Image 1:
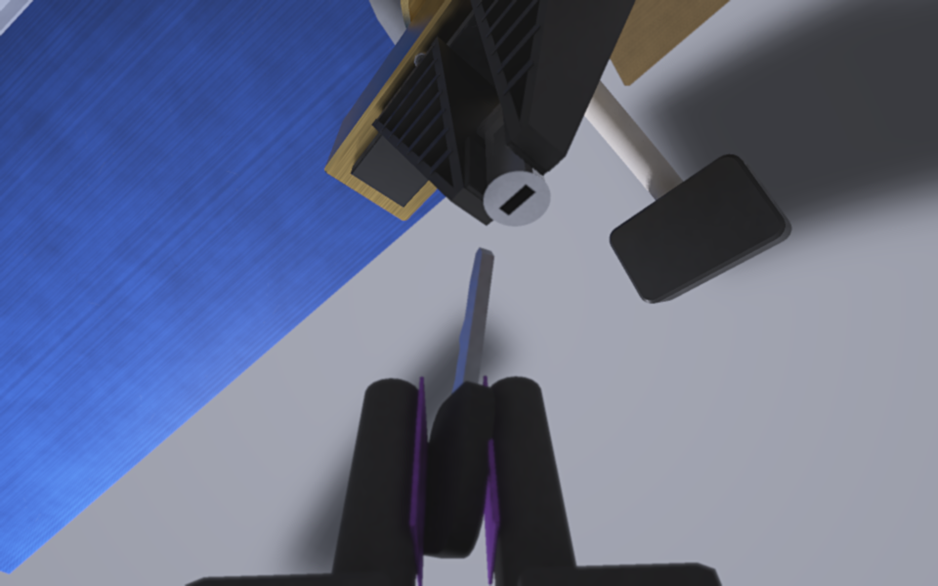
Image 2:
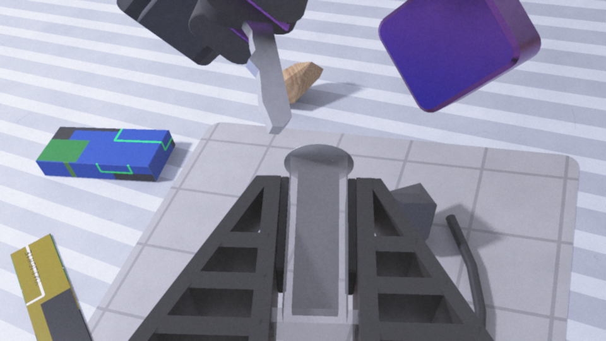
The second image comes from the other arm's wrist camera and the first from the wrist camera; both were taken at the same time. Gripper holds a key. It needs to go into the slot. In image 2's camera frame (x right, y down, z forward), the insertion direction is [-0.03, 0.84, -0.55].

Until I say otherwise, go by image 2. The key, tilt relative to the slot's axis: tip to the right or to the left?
right

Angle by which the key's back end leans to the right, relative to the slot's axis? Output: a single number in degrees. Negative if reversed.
-12

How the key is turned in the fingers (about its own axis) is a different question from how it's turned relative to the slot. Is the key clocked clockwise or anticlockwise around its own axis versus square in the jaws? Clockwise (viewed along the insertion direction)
clockwise

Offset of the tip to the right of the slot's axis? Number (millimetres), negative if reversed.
-8.7

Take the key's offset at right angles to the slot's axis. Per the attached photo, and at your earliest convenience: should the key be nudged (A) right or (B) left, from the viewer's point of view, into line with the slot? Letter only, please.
A

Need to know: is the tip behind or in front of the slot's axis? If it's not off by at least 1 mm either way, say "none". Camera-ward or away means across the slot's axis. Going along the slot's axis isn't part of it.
behind

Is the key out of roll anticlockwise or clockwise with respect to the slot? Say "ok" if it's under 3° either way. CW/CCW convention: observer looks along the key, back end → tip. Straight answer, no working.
anticlockwise

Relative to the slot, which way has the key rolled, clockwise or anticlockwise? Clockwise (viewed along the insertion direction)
anticlockwise
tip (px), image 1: (483, 252)
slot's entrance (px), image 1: (517, 200)
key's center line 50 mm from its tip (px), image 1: (441, 540)
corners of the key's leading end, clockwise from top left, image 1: (479, 247), (491, 250), (487, 256), (475, 253)
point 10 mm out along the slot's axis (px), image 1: (520, 233)
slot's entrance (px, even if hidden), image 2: (318, 164)
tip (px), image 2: (275, 130)
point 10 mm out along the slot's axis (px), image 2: (320, 122)
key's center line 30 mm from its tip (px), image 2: (254, 23)
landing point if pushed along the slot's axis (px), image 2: (272, 167)
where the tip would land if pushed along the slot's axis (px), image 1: (482, 223)

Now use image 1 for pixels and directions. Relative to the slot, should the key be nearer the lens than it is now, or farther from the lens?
Nearer
